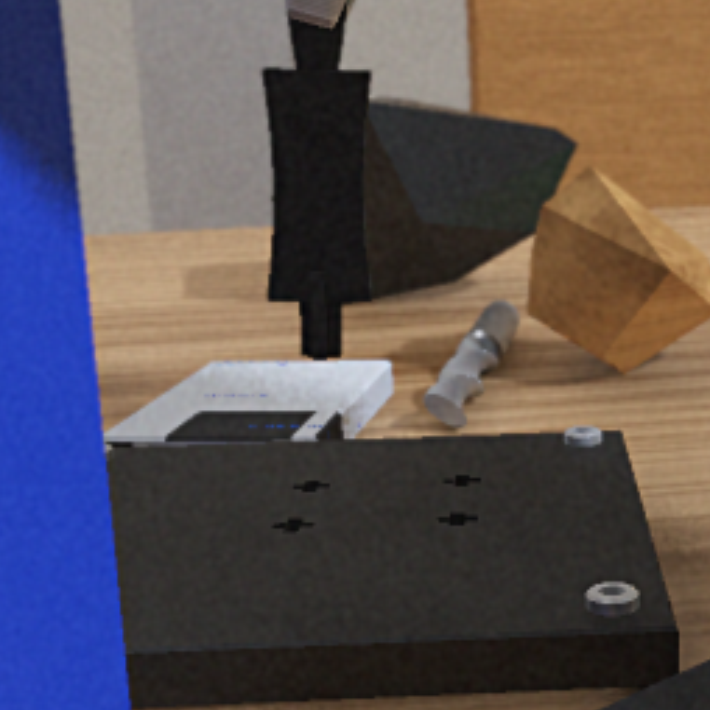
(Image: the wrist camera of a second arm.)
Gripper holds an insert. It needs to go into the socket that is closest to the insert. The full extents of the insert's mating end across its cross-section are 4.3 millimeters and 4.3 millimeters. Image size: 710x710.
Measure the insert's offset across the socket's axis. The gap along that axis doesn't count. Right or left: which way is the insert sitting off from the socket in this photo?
right

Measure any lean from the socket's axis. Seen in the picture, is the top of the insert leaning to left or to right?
right

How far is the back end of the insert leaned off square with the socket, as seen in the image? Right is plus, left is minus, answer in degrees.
3°
